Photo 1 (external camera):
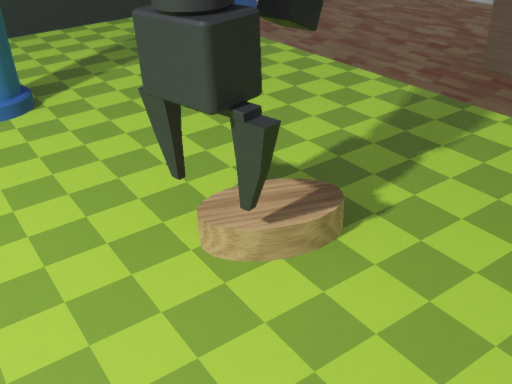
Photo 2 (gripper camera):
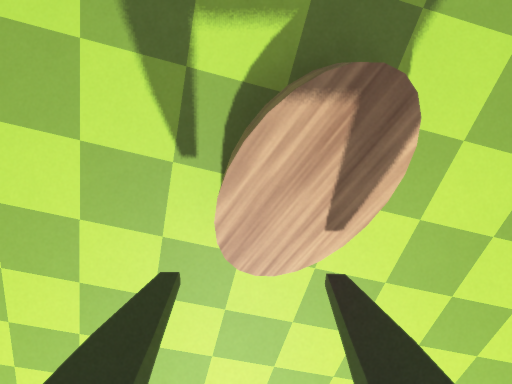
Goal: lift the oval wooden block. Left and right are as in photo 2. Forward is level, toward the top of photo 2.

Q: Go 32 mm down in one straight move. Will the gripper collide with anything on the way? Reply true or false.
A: true
